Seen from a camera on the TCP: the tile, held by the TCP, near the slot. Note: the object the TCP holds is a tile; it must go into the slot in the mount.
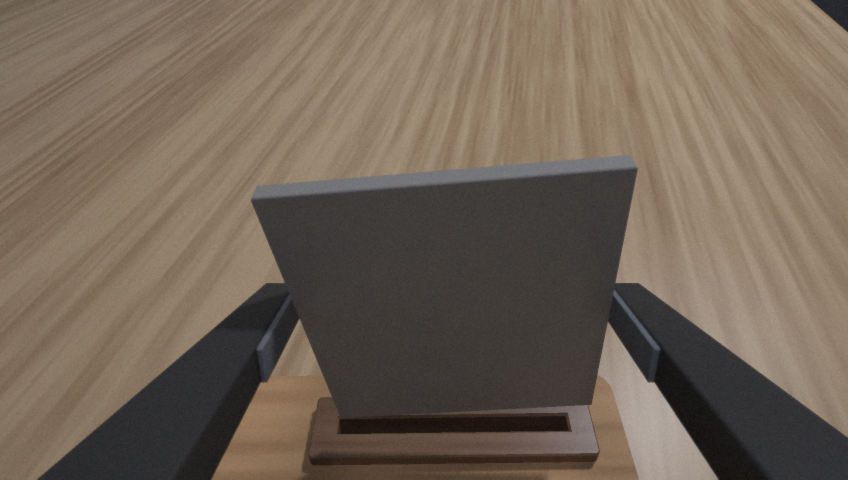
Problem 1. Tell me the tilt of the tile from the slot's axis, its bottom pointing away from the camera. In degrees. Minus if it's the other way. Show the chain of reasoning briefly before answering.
If it were straight, the tile would be seen about 30° from end-on
It's seen about 31° from end-on
Its top leans 31 - 30 = 1° farther from the camera, so its bottom points closer to the camera
Final answer: -1

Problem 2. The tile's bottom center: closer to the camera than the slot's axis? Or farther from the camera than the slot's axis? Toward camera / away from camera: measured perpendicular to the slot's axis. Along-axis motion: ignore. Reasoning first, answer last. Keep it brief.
Bottom at [463, 404], slot at [452, 423]
Gap along the axis ≈ 13.5 mm
Pushed straight in, it lands at [463, 432]
Its miss has a component of 8.1 px closer to the camera
Scale that way ≈ 3.58 px/mm
Offset = 8.1 / 3.58 = 2.3 mm
Final answer: Closer

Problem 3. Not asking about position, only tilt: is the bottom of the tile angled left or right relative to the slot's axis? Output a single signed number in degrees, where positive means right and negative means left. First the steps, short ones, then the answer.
Bottom at [463, 404]
50 mm back along its center line: [447, 254]
If it were straight, that would be at [467, 255]
The difference has a component of 19.7 px left
At about 5.61 px/mm, that's 19.7 / 5.61 = 3.5 mm
Its top leans asin(3.5 / 50) = 4° that way, so its bottom points right
Final answer: 4

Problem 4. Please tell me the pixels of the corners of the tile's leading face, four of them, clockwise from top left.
[342, 404], [587, 391], [591, 405], [340, 418]

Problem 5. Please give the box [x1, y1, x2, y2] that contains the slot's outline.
[336, 414, 569, 433]

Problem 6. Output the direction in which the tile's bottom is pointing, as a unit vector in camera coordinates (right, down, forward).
[0.10, 0.75, 0.65]

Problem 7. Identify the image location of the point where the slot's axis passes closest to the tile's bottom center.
[452, 396]
